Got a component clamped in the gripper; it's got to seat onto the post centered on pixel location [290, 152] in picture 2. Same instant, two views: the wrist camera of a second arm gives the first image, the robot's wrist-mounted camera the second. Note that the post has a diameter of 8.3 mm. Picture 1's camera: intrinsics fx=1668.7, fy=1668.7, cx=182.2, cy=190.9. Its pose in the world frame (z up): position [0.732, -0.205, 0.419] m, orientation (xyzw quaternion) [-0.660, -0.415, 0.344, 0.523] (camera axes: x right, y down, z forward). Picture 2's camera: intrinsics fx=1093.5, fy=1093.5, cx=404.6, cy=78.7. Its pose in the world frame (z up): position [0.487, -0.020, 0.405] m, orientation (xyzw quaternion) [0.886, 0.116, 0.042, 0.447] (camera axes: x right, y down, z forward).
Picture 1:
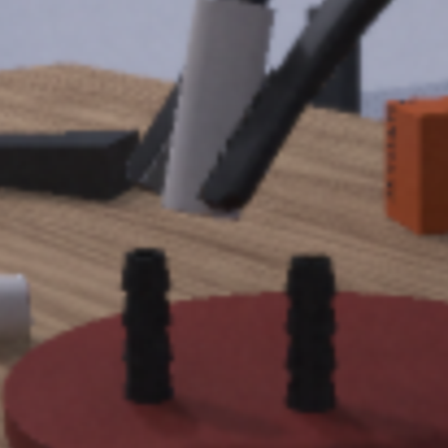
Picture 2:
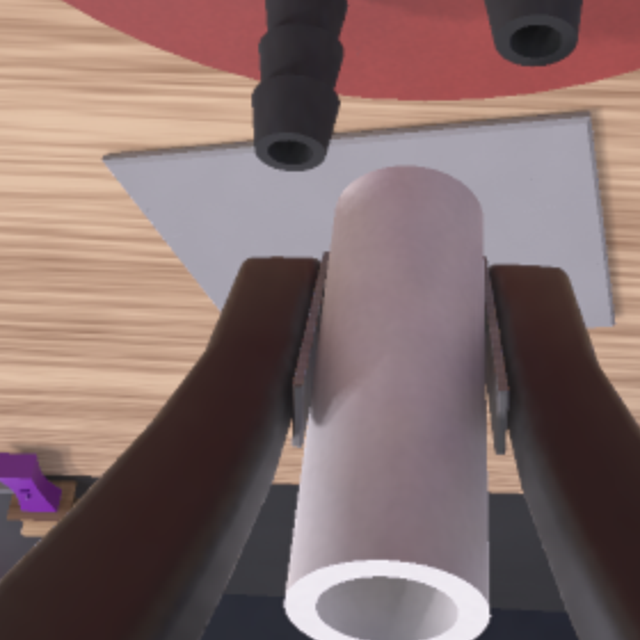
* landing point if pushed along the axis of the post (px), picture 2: (411, 139)
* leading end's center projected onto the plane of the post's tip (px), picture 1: (201, 263)
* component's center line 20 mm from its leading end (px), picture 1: (221, 85)

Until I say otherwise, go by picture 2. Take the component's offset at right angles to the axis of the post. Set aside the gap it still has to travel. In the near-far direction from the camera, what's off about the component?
It's too near the camera.

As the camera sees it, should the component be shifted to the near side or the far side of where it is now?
the far side

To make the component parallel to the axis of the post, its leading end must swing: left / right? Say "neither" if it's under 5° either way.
neither

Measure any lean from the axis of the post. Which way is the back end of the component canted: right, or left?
It's canted left.
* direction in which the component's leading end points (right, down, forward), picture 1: [-0.16, 0.99, 0.05]
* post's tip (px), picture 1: (145, 253)
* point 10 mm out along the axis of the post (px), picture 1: (143, 191)
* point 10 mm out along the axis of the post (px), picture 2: (279, 252)
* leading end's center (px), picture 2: (409, 216)
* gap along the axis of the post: 7.8 mm
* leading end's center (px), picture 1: (200, 214)

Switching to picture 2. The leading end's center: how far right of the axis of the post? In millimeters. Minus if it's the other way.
10.7

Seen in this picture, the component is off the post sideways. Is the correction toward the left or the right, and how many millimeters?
Toward the left, 10.7 mm

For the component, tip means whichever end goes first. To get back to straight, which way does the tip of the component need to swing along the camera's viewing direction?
Toward the camera

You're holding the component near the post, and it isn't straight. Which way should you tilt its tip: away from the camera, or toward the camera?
toward

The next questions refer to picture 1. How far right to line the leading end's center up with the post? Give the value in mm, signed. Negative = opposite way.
-8.9

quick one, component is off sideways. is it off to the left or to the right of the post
to the right
